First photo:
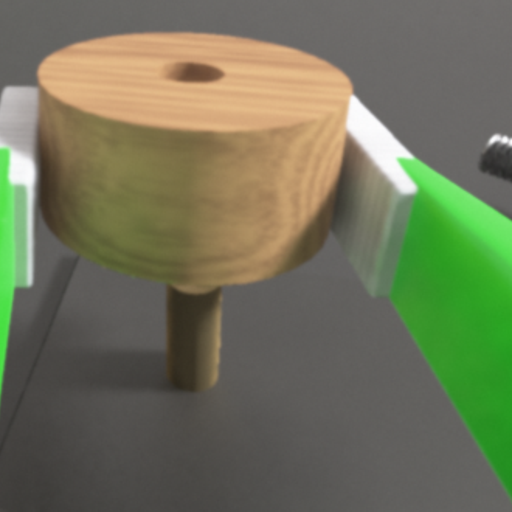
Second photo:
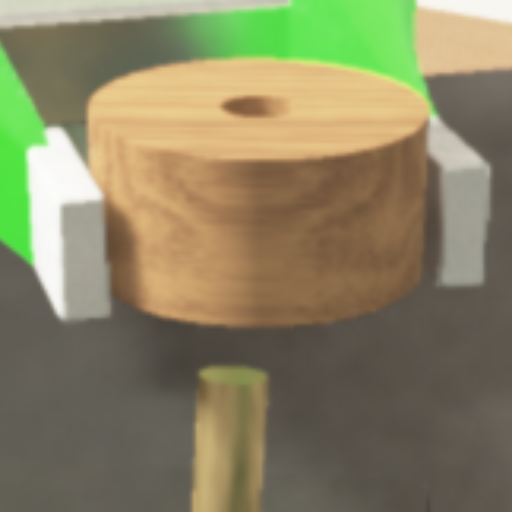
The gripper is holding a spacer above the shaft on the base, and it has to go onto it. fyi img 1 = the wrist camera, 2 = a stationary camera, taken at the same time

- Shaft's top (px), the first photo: (193, 274)
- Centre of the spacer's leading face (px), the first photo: (180, 204)
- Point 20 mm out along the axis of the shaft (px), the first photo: (196, 173)
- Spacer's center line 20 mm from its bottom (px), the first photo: (189, 82)
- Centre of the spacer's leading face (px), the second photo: (256, 267)
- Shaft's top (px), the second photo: (233, 375)
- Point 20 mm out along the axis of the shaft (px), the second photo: (241, 226)
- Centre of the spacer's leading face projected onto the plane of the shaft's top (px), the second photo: (250, 374)
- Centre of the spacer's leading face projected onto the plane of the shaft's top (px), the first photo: (179, 275)
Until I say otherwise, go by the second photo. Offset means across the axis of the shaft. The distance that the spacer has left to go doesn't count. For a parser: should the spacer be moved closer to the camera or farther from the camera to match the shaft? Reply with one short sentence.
It should be moved closer to the camera.
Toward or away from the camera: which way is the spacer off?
Away from the camera
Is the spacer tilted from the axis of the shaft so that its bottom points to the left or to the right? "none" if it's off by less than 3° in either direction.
none
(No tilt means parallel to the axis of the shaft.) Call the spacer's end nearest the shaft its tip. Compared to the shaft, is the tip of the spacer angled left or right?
Right.
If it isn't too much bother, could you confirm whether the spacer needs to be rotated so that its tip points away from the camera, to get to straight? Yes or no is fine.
No
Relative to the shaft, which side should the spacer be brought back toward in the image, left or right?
Left
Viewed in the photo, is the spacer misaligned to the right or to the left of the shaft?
Right
